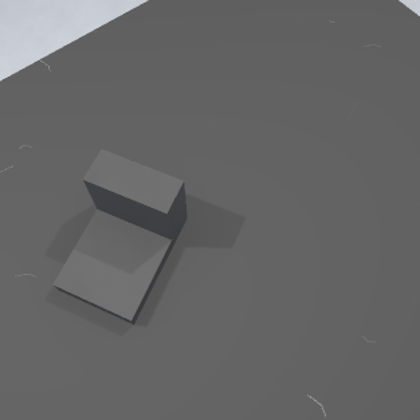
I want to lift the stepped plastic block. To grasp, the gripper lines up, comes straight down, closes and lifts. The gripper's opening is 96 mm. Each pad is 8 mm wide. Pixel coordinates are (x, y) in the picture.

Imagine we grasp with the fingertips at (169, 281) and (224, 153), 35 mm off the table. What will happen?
The fingers miss it, and close on air.
